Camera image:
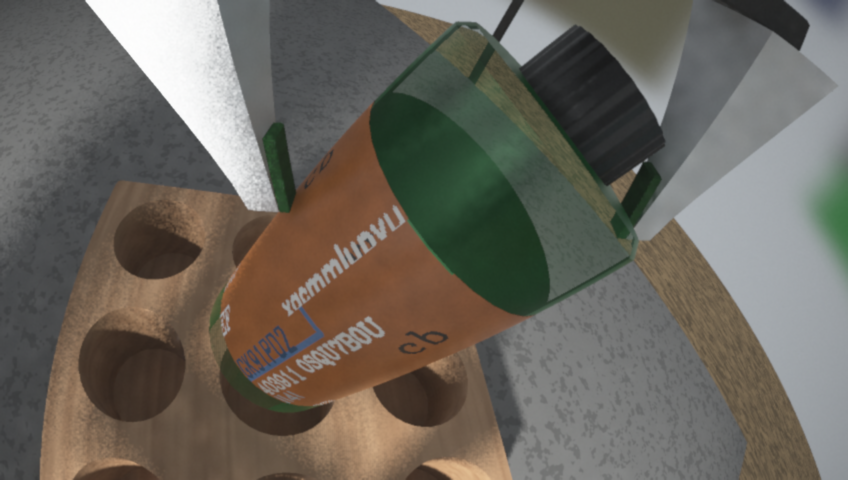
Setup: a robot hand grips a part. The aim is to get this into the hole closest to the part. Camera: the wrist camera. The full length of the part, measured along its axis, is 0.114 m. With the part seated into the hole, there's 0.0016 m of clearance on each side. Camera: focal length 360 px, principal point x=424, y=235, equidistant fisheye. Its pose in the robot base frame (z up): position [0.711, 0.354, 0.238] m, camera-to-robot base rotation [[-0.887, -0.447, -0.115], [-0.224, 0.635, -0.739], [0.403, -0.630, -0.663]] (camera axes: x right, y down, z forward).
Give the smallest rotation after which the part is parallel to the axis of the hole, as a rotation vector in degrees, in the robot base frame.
[-6, 19, 0]
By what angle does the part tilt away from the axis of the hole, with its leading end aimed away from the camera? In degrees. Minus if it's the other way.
-1
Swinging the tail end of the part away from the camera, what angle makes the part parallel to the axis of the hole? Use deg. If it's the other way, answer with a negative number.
-1
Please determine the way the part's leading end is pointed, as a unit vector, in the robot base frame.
[0.33, 0.10, -0.94]
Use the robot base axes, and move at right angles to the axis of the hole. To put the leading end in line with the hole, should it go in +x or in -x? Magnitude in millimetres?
-x, 2.3 mm
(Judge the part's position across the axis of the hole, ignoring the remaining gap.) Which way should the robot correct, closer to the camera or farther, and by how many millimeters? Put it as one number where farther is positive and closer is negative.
+0.9 mm
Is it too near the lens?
Yes
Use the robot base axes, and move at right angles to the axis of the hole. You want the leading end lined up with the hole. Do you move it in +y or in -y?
-y
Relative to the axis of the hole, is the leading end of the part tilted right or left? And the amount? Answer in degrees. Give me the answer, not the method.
Left, 20 degrees
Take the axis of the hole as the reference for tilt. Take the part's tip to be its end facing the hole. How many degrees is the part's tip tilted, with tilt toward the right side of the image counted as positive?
-20°
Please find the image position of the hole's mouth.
x=279, y=376
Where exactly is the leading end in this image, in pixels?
x=278, y=339
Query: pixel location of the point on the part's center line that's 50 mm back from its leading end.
x=368, y=272
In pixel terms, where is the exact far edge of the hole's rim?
x=288, y=324
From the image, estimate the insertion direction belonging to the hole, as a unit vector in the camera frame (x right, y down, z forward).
[-0.40, 0.63, 0.66]
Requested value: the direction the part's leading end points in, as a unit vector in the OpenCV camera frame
[-0.69, 0.51, 0.51]
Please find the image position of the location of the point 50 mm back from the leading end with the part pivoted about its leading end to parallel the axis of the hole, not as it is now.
x=297, y=246
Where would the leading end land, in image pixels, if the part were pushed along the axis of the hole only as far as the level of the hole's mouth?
x=272, y=377
